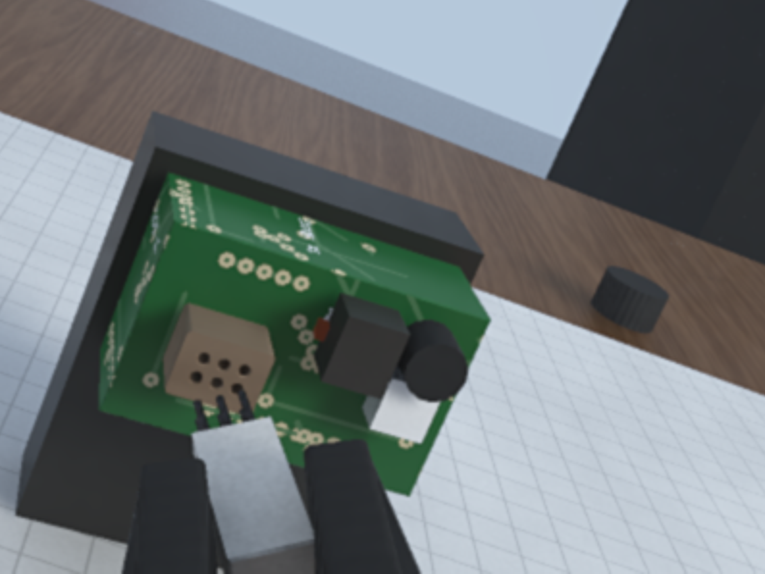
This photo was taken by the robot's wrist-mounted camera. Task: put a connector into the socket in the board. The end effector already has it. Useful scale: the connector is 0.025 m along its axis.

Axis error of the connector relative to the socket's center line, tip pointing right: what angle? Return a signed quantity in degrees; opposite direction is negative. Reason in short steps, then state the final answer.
Tip at [220, 407]
20 mm back along its center line: [261, 533]
If it were straight, that would be at [235, 509]
The difference has a component of 21.7 px right
At about 10.17 px/mm, that's 21.7 / 10.17 = 2.1 mm
Its rear end leans asin(2.1 / 20) = 6° that way, so its tip points left
Final answer: -6
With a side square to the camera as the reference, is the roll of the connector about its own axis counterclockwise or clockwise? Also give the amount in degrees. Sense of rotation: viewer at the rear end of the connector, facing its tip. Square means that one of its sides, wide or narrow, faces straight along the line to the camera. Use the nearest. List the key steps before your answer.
Across its tip, its midline runs from [195, 412] to [245, 401]
Square to the camera, that would run from [196, 415] to [244, 398]
So it's rolled about 10° clockwise
Final answer: Clockwise, 10°
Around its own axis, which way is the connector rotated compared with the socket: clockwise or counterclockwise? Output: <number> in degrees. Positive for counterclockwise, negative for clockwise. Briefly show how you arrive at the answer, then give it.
Across its tip, its midline runs from [195, 412] to [245, 401]
Matched to the socket, that would run from [196, 402] to [243, 411]
So it's rolled about 26° counterclockwise
Final answer: 26
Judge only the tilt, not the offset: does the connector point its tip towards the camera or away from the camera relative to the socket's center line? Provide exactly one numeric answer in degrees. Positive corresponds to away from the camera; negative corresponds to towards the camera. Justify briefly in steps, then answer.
If it were straight, the connector would be seen about 30° from end-on
It's seen about 40° from end-on
Its rear end leans 40 - 30 = 10° away from the camera, so its tip points towards the camera
Final answer: -10
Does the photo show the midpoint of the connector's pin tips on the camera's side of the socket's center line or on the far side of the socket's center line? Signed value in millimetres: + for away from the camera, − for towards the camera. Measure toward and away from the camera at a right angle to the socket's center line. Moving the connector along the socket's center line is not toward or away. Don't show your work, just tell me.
0.3
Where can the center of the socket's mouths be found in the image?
[220, 374]
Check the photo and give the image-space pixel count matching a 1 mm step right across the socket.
8.5
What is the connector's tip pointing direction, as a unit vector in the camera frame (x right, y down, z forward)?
[-0.25, -0.43, 0.87]
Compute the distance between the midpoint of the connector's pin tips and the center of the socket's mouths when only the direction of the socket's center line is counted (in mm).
6.9 mm
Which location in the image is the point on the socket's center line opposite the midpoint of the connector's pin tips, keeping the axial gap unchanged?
[224, 403]
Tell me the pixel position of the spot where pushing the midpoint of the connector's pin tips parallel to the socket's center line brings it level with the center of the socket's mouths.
[216, 377]
